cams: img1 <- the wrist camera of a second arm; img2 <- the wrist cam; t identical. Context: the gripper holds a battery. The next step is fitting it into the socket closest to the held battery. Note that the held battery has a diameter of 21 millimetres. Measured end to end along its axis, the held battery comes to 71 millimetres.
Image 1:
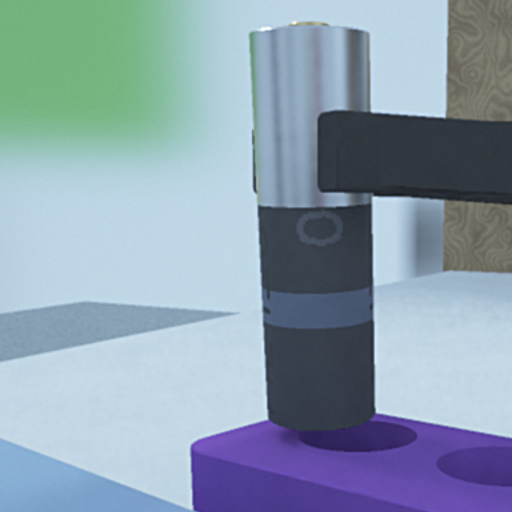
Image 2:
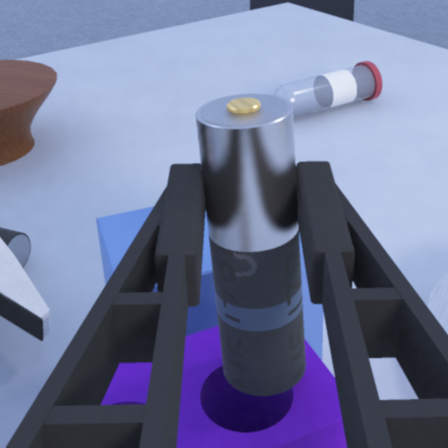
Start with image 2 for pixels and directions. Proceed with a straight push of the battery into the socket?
No. Tilt the battery's top 2.6 degrees right and 2.6 degrees towards the camera, pivoting on its lower end. Shift the battery 4.7 mm left and 5.4 mm towards the camera. Then push it straight in.
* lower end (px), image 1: (321, 415)
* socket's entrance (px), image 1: (357, 435)
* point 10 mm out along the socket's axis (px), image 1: (357, 384)
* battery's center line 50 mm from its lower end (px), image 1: (313, 150)
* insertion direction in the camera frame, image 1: [0.00, 0.98, 0.20]
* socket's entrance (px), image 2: (246, 393)
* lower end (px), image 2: (264, 366)
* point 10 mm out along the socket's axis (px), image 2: (245, 363)
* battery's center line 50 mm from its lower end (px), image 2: (250, 191)
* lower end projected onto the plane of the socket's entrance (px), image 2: (264, 376)
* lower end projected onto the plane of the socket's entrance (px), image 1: (321, 432)

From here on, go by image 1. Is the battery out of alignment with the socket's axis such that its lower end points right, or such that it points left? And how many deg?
right, 1.1 degrees
